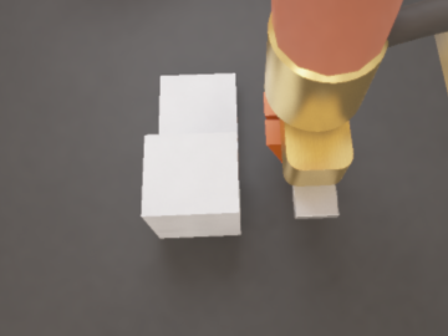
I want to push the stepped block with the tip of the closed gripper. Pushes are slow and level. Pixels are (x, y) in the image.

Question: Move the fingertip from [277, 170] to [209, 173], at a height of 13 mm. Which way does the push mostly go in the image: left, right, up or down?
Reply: left

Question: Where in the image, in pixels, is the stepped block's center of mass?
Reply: [196, 168]

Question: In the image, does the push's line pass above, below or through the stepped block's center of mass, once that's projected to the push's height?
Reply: Through it

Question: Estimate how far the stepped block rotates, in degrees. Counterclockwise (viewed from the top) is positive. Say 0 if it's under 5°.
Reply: 0
